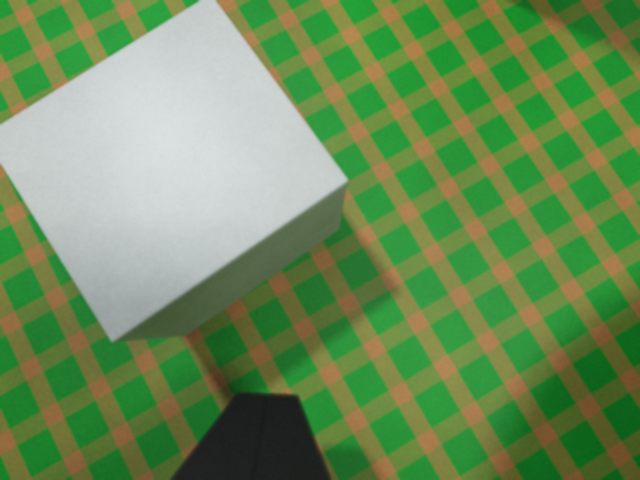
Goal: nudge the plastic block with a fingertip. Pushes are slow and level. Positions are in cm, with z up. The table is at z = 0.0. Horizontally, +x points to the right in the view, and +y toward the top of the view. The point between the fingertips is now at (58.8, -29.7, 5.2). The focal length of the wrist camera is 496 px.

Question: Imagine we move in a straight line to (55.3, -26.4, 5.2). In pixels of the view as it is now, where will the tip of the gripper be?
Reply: (115, 252)

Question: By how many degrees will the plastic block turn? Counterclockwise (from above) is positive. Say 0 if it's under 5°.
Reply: -26
